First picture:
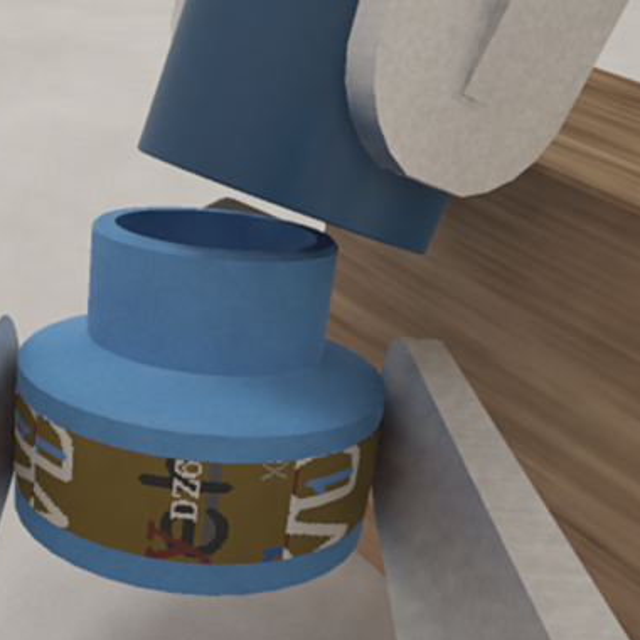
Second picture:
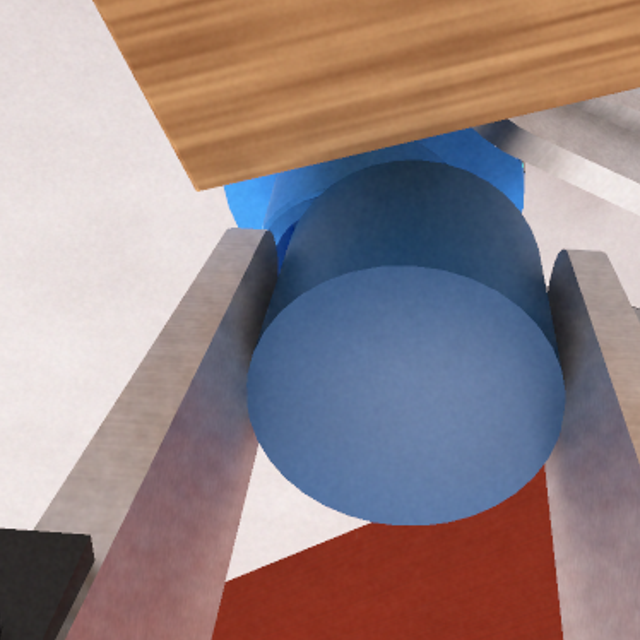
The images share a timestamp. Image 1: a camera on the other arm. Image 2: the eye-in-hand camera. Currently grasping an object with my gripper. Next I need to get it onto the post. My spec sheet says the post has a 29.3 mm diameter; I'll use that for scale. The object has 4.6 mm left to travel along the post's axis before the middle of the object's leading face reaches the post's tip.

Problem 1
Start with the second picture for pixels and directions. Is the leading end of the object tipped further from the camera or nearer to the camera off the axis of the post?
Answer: Further

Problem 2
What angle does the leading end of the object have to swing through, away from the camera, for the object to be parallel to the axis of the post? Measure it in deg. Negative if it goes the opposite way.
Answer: -15

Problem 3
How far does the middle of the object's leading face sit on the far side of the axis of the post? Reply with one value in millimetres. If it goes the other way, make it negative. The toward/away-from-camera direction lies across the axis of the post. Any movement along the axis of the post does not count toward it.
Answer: -4.3

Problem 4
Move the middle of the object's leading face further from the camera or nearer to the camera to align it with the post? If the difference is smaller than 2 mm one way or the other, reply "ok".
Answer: Further

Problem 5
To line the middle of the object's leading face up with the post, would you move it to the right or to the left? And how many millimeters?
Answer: 7.3 mm left

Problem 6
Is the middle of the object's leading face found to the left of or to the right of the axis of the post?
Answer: Right
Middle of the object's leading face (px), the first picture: (280, 201)
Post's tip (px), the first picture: (215, 228)
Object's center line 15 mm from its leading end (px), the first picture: (330, 67)
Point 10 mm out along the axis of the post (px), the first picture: (224, 141)
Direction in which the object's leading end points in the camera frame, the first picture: [-0.33, 0.91, 0.26]
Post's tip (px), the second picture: (359, 272)
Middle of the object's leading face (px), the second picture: (412, 280)
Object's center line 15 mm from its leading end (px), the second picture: (408, 340)
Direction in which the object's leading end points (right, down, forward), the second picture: [0.07, -0.52, 0.85]
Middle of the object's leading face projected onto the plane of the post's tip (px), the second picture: (415, 257)
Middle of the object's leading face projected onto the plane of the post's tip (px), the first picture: (275, 242)
